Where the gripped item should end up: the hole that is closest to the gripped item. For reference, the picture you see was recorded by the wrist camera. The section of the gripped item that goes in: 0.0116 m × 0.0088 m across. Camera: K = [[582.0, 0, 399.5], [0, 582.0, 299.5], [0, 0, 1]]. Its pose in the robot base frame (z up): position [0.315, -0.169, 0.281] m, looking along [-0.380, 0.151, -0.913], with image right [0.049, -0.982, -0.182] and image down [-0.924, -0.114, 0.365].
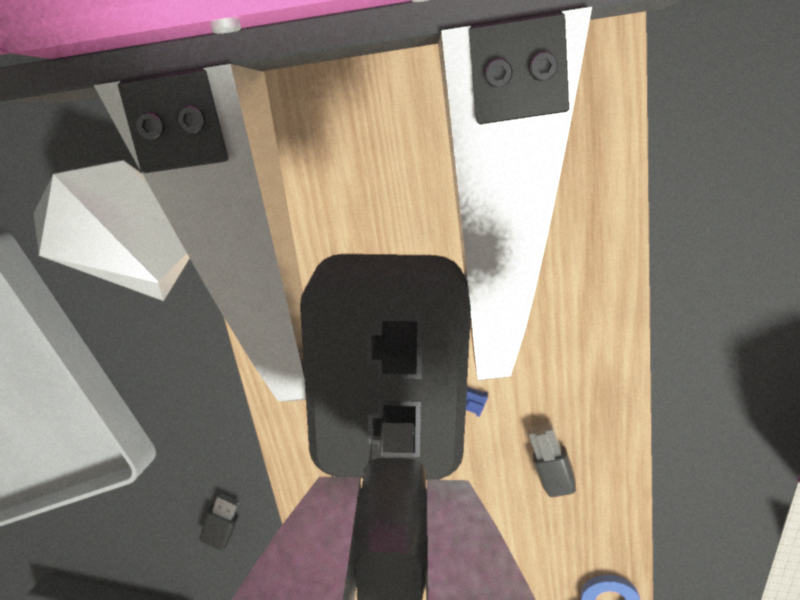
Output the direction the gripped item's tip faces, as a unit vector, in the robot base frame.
[-0.02, 0.15, -0.99]
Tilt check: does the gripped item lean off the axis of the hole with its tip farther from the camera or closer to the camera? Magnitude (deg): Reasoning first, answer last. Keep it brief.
If it were straight, the gripped item would be seen about 35° from end-on
It's seen about 35° from end-on
Its rear end leans 35 - 35 = 0°
So: 0°
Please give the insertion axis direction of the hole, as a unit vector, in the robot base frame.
[-0.02, 0.15, -0.99]
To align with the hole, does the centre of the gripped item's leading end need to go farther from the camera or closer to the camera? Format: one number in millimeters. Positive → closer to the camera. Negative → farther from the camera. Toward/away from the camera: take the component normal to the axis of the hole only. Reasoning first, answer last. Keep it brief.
Tip at (398, 446), hole at (399, 429)
Gap along the axis ≈ 6.2 mm
Pushed straight in, it lands at (399, 429)
Its miss has a component of 0.0 px farther from the camera
Scale that way ≈ 3.83 px/mm
Offset = 0.0 / 3.83 = 0.0 mm
So: 0.0
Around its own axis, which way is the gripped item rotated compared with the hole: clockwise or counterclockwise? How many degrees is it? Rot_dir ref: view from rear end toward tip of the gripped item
0°
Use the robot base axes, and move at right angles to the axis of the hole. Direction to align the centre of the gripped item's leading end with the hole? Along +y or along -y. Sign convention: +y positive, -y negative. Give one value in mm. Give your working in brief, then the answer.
Move right ≈ 0.0 mm, along [-0.01, -0.99, -0.15]
Move farther from the camera ≈ 0.0 mm, along [-1.00, 0.00, 0.02]
y: 0.0 × -0.99 + 0.0 × 0.0 = 0.0 mm
So: 0.0
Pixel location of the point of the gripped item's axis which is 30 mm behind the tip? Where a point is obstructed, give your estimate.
(391, 554)
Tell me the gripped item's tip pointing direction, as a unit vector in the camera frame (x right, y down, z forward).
[0.04, -0.36, 0.93]
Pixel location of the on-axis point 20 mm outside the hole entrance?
(395, 489)
